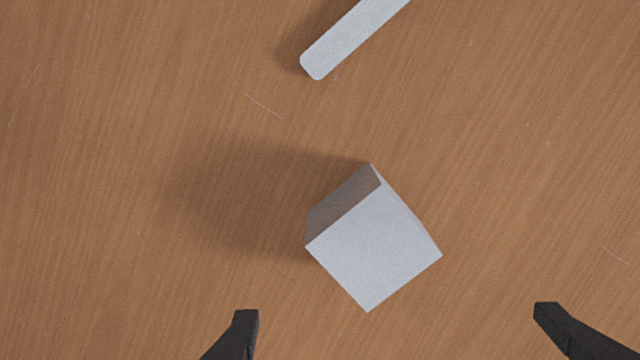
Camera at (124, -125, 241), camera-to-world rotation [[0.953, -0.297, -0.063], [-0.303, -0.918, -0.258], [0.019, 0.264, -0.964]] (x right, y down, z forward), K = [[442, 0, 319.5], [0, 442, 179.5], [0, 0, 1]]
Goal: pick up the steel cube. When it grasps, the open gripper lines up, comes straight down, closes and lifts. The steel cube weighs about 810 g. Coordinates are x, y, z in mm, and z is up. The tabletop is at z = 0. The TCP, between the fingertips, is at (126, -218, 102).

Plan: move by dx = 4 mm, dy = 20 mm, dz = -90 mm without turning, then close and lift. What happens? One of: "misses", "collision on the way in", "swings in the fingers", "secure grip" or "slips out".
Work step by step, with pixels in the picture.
Open fingertips: (272, 190) and (452, 186)
Their height above the table: 12 mm
Way in: clear.
The fingers overlap it by 35 mm from their tips.
They meet a corner or a slope.
That's too steep for friction to hold.
Answer: slips out

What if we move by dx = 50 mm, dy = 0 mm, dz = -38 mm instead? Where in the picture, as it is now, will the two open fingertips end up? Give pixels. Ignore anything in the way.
(378, 235) and (603, 230)

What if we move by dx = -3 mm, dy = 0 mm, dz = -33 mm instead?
(261, 275) and (489, 270)

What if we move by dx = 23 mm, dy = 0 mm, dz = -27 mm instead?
(318, 264) and (554, 259)

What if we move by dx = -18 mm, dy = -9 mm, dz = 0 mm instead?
(219, 351) and (488, 343)
